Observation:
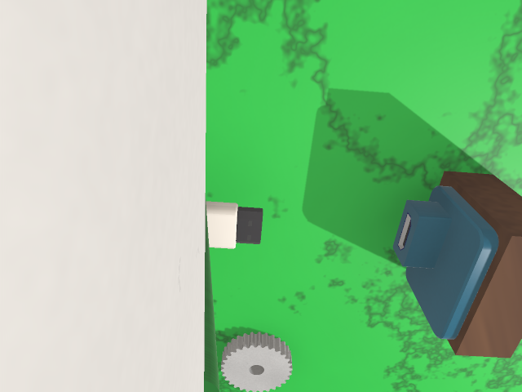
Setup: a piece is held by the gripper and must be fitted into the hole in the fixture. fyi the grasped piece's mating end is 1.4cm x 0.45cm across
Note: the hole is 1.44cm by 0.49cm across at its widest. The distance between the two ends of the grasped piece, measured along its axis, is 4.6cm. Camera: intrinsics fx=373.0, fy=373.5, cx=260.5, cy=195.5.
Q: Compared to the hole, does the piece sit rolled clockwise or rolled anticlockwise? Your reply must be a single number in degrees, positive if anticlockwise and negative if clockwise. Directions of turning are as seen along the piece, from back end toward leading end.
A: -1
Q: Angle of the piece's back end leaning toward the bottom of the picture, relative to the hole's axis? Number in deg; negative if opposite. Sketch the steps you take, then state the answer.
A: Leading end at (261, 227)
10 mm back along its center line: (234, 226)
If it were straight, that would be at (234, 226)
The difference has a component of 0.1 px toward the bottom of the picture
At about 2.78 px/mm, that's 0.1 / 2.78 = 0.0 mm
Its back end leans asin(0.0 / 10) = 0° that way
=> 0
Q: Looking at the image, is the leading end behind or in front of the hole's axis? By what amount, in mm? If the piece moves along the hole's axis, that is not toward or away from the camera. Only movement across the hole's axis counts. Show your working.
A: Leading end at (261, 227), hole at (405, 233)
Gap along the axis ≈ 54.0 mm
Pushed straight in, it lands at (407, 237)
Its miss has a component of 3.1 px toward the viewer
Scale that way ≈ 1.16 px/mm
Offset = 3.1 / 1.16 = 2.7 mm
=> in front, 2.7 mm
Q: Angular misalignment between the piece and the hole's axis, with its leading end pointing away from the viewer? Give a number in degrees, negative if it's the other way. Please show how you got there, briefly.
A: If it were straight, the piece would be seen about 88° from end-on
It's seen about 88° from end-on
Its back end leans 88 - 88 = 0°
=> 0
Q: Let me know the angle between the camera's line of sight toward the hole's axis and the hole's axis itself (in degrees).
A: 67°
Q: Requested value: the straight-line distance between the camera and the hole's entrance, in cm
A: 15.1 cm
